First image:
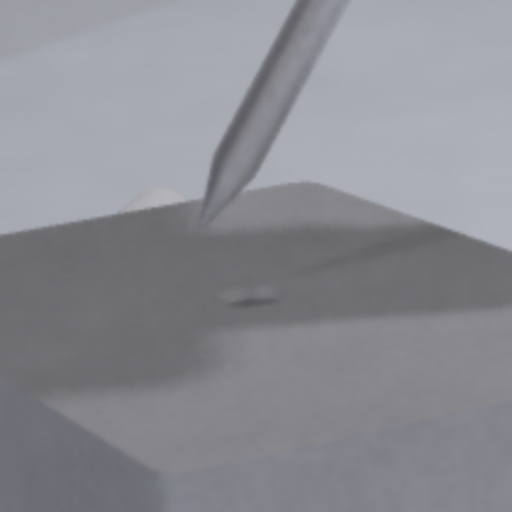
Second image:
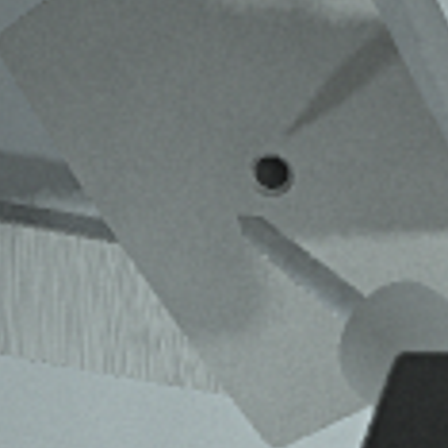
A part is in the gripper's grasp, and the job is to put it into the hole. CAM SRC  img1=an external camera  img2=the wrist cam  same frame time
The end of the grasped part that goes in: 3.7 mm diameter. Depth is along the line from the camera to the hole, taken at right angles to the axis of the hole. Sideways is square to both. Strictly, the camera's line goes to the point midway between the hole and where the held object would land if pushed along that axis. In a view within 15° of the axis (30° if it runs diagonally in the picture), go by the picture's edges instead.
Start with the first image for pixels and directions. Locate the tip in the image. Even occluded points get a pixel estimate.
[200, 227]
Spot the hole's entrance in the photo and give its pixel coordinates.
[252, 296]
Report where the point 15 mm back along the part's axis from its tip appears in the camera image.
[290, 60]
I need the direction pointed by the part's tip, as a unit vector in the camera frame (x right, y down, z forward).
[-0.48, 0.86, 0.19]
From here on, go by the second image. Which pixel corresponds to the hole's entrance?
[270, 174]
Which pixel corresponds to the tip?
[238, 216]
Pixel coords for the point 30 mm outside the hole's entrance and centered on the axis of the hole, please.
[229, 282]
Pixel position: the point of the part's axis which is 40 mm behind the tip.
[386, 334]
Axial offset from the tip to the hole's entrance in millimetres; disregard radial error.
7 mm
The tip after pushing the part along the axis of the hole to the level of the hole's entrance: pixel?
[247, 195]
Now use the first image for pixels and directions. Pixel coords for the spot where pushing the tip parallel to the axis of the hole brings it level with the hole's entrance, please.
[207, 308]
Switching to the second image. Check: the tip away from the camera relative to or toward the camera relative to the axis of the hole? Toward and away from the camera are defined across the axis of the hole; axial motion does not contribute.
away
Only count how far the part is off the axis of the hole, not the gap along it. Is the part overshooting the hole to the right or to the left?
left
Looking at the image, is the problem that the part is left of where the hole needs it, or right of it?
It's left of it.
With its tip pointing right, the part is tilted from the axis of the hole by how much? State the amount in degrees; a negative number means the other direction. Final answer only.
-27.5
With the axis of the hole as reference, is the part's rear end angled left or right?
right
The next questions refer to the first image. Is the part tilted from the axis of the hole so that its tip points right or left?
left
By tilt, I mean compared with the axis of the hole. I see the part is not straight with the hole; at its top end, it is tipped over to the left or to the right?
It is tipped to the right.
